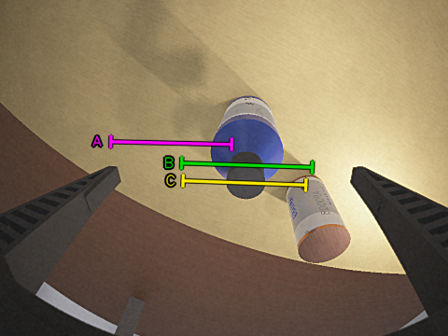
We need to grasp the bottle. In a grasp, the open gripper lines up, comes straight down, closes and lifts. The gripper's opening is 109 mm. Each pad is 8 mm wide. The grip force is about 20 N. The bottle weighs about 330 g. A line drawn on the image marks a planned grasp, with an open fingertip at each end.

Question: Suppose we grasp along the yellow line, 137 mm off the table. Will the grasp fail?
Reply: Yes
